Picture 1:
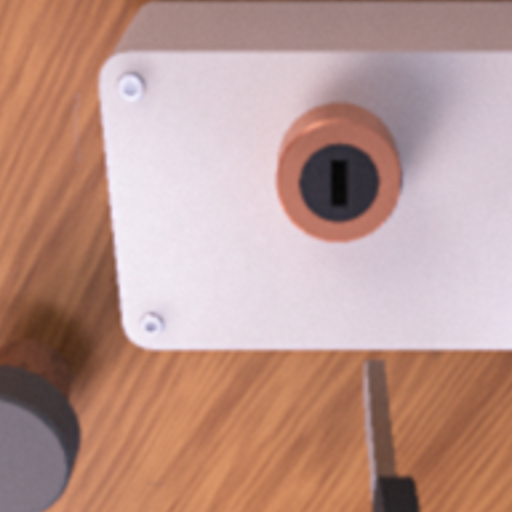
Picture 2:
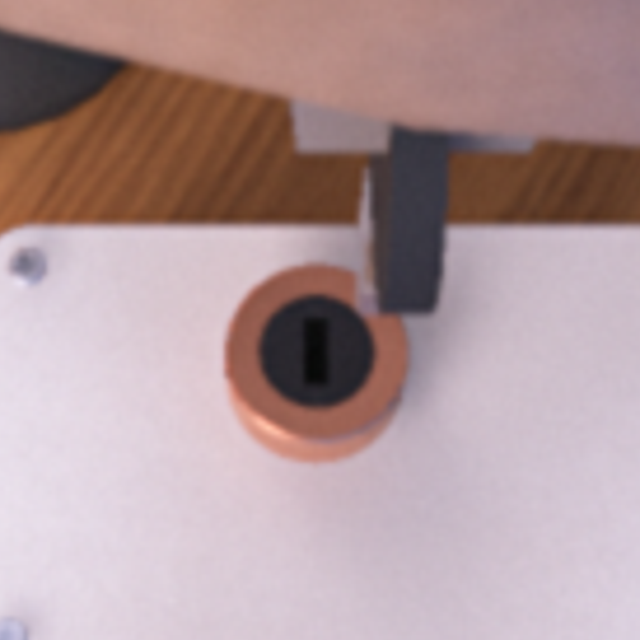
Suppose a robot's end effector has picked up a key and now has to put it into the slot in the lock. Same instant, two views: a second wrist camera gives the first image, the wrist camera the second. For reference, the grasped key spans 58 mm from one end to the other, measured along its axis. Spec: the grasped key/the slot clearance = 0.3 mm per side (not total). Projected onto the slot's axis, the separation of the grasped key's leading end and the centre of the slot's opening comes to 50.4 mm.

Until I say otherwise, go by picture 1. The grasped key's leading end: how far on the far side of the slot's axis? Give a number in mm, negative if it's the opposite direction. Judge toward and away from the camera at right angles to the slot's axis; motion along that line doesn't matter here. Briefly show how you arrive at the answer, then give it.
Picture 1: tip at x=372, y=372, slot at x=339, y=183
Picture 2: tip at x=370, y=285, slot at x=316, y=351
Let g be the gap along the axis, d the offset away from picture 1's camera, and s the offset to the right in picture 1
s ≈ 2.2 mm
In picture 1 it looks 24.9 mm out along the axis: 0.33 g + 0.95 d - 0.02 s = 24.9
In picture 2 it looks 6.3 mm out along the axis: 0.28 g - 0.93 d + 0.21 s = 6.3
Solving: g = 50.2 mm, d = 8.8 mm
Answer: +8.8

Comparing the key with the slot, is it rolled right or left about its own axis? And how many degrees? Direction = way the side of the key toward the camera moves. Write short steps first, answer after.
Across its tip, its midline runs from x=363, y=372 to x=382, y=372
Matched to the slot, that would run from x=363, y=372 to x=382, y=372
So it's rolled about 0°
Answer: 0°

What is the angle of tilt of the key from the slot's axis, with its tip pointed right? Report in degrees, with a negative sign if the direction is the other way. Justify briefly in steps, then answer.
Tip at x=372, y=372
20 mm back along its center line: x=380, y=461
If it were straight, that would be at x=381, y=452
The difference has a component of 1.8 px left
At about 8.37 px/mm, that's 1.8 / 8.37 = 0.2 mm
Its tail end leans asin(0.2 / 20) = 1° that way, so its tip points right
Answer: +1

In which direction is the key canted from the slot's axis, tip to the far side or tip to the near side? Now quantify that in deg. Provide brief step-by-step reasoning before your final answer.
If it were straight, the key would be seen about 29° from end-on
It's seen about 32° from end-on
Its tail end leans 32 - 29 = 3° to the far side, so its tip points to the near side
Answer: 3° to the near side
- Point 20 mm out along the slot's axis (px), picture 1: x=342, y=227
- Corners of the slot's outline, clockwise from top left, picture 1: x=330, y=159, x=348, y=159, x=347, y=207, x=330, y=207
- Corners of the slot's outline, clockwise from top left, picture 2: x=303, y=317, x=329, y=317, x=330, y=385, x=304, y=385
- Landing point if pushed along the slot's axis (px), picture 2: x=346, y=425
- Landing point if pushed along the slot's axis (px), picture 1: x=357, y=232

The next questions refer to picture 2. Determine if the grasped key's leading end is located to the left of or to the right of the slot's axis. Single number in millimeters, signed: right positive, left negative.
+4.5

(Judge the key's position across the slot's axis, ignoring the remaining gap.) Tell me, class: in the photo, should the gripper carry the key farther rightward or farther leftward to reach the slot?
It should carry it farther leftward.
